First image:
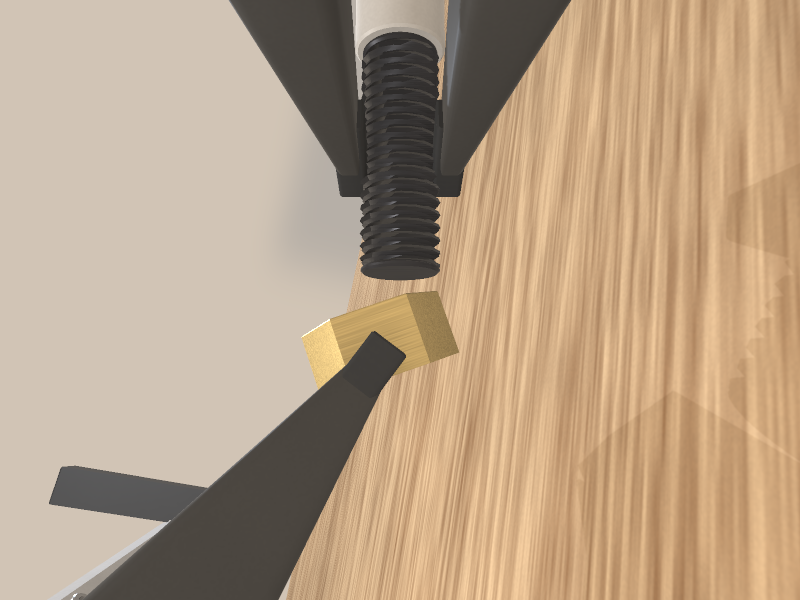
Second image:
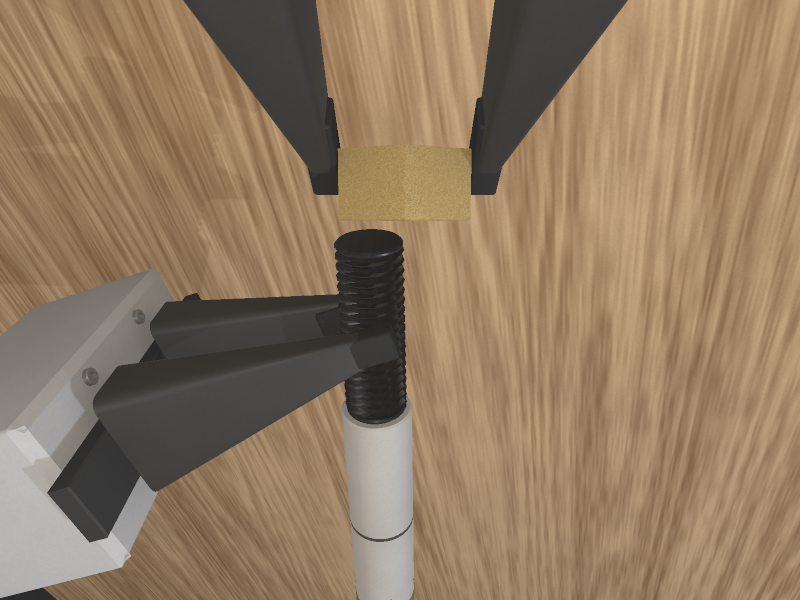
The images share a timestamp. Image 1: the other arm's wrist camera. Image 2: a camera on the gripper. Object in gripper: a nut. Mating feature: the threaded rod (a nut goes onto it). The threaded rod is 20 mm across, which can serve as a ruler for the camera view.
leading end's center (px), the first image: (369, 313)
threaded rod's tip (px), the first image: (400, 273)
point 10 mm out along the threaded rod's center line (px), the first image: (400, 314)
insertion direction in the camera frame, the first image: [0.00, -0.99, 0.15]
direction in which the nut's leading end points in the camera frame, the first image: [-0.33, -0.94, 0.12]
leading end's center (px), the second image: (404, 220)
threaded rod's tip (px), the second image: (368, 240)
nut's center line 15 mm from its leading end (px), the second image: (404, 161)
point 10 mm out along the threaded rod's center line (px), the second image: (367, 205)
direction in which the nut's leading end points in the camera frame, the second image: [0.00, 0.99, 0.15]
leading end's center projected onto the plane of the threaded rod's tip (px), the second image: (404, 250)
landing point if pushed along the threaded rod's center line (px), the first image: (370, 281)
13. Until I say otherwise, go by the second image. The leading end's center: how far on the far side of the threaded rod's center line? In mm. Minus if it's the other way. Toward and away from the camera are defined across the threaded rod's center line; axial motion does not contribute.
-8.0
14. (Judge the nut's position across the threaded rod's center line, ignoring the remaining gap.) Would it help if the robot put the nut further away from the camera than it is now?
Yes
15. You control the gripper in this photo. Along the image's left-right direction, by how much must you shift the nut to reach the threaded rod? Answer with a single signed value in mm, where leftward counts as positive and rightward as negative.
+9.8 mm
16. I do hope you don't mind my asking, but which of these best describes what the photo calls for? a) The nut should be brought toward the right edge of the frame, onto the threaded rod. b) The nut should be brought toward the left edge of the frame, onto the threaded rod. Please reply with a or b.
b
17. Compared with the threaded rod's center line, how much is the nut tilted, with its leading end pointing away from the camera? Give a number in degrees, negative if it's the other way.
-19
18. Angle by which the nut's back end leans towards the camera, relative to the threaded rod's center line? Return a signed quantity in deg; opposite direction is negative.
-19
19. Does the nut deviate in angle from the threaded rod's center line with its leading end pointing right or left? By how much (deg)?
left, 2°
